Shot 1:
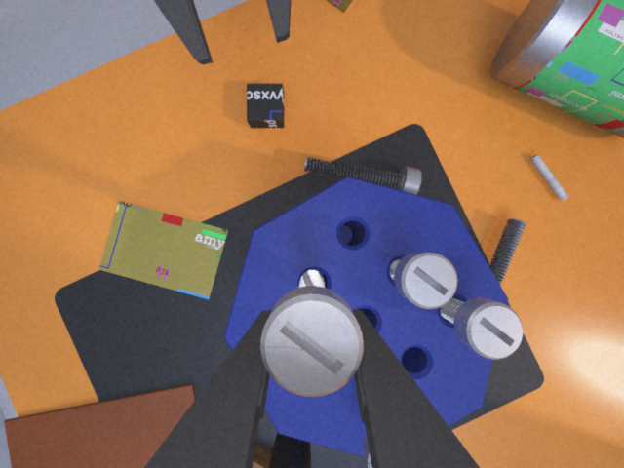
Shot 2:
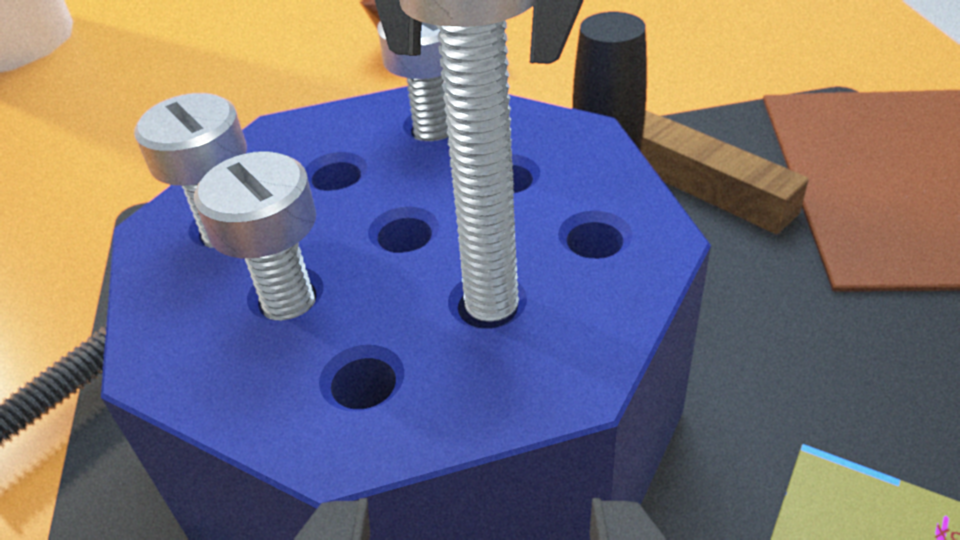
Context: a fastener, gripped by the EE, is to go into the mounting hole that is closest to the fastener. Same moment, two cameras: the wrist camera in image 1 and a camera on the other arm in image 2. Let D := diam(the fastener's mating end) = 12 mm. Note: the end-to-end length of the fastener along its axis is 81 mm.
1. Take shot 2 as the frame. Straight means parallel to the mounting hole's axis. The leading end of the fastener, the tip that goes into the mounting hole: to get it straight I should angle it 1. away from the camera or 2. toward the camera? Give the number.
1
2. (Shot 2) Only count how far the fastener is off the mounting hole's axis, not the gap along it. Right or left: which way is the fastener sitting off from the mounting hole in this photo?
right
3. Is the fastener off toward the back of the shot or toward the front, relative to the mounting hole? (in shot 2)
Toward the front
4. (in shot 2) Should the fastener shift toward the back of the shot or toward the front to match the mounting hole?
Toward the back
